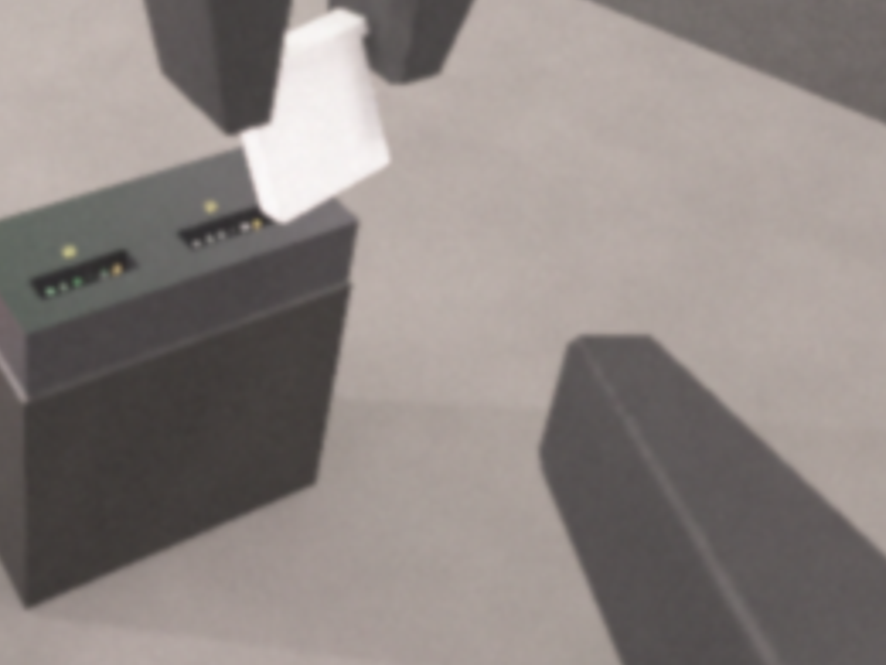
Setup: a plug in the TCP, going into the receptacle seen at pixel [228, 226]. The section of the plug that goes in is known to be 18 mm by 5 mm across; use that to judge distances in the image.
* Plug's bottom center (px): [326, 186]
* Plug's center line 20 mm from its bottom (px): [294, 59]
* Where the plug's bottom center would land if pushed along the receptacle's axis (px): [297, 371]
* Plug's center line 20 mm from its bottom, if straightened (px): [346, 62]

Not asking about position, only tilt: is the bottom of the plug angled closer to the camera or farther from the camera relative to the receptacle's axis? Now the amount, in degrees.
Closer, 2.5 degrees

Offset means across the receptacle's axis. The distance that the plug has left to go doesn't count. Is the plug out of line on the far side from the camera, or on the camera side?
On the camera side, 31.6 mm.

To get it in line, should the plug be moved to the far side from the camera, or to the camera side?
To the far side from the camera, 31.6 mm.

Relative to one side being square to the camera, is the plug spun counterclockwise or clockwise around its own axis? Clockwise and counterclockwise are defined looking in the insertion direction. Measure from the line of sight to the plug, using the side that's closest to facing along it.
Counterclockwise

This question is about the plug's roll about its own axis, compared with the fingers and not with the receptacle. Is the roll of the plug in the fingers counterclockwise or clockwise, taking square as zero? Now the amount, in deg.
Clockwise, 1.6 degrees

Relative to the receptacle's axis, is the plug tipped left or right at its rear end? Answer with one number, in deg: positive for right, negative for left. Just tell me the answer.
-18.9

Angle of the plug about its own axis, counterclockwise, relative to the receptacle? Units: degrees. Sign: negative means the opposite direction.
0.0
